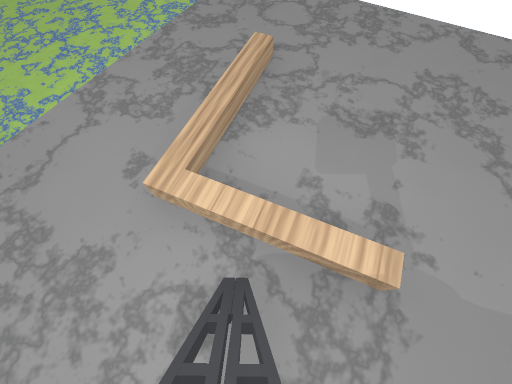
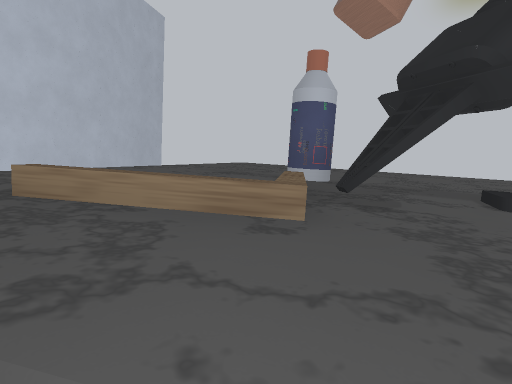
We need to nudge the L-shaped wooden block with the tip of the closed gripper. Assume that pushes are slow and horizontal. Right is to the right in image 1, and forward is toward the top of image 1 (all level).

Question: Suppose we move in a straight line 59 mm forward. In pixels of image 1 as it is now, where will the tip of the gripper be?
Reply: (239, 174)

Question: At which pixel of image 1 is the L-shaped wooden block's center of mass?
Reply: (242, 148)

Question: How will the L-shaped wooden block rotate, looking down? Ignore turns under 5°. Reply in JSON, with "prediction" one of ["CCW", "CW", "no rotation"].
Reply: {"prediction": "no rotation"}
